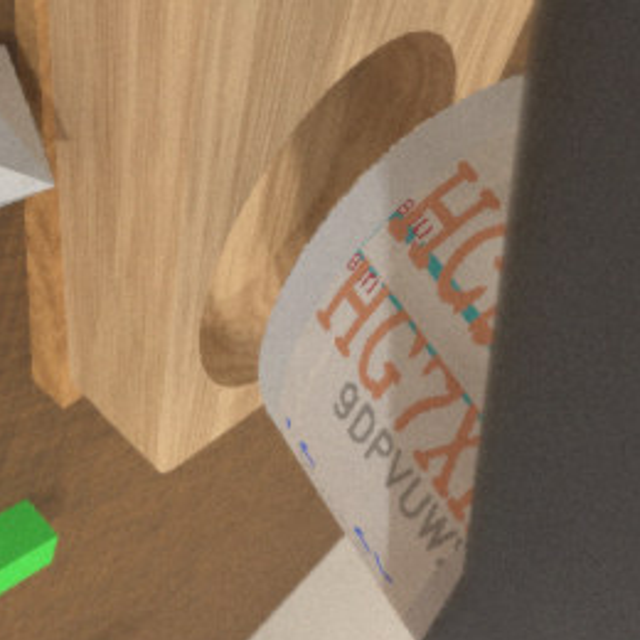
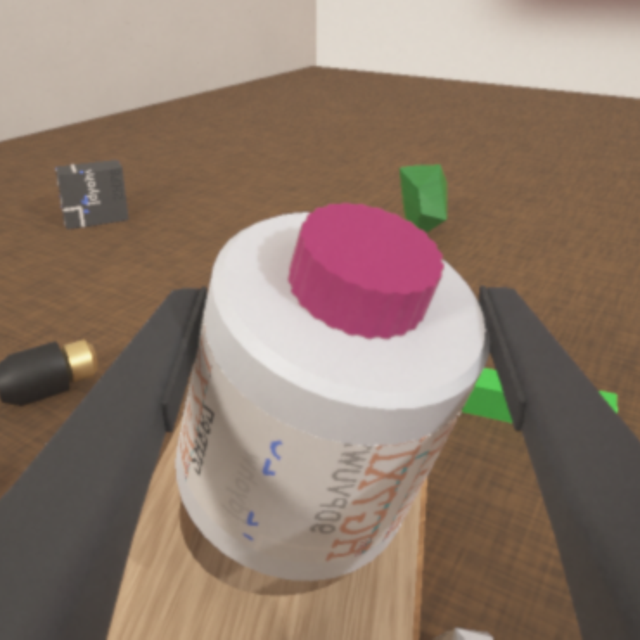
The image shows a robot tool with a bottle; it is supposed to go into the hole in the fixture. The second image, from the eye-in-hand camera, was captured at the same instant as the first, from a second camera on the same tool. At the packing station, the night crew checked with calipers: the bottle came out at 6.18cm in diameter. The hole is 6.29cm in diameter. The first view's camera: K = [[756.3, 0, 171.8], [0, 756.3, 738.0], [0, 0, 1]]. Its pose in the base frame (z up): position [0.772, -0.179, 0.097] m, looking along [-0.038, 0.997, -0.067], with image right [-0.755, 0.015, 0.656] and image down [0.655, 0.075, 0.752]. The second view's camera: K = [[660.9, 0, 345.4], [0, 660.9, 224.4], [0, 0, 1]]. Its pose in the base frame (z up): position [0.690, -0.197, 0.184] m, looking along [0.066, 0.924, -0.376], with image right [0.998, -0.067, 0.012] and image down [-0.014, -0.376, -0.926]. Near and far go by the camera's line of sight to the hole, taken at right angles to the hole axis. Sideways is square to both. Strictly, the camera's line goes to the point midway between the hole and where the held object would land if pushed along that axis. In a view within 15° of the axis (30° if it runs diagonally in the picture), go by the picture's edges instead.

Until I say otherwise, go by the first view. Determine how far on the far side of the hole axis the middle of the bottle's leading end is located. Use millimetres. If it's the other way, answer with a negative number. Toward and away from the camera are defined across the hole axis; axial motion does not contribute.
-10.8
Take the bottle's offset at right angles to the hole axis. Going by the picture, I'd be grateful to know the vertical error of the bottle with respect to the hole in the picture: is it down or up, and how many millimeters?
Up, 4.4 mm
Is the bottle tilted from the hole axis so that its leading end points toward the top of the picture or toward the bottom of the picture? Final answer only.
up
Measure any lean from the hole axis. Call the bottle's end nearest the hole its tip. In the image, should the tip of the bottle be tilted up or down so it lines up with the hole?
down
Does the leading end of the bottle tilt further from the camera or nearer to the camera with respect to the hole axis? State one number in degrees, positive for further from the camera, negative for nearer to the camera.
14
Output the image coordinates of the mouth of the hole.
[324, 238]
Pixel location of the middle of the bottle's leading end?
[416, 282]
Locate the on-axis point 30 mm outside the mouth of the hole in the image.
[439, 343]
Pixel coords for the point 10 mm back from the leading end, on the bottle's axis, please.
[448, 324]
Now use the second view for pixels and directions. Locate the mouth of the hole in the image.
[287, 494]
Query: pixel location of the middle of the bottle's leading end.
[294, 467]
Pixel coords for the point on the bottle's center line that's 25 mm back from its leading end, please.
[316, 404]
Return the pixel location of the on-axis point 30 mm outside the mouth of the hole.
[283, 417]
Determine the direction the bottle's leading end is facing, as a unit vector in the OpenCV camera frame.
[-0.26, 0.81, 0.52]
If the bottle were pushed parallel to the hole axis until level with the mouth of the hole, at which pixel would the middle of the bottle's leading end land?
[297, 527]
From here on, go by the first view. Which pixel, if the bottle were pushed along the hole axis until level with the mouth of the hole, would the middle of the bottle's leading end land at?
[321, 196]
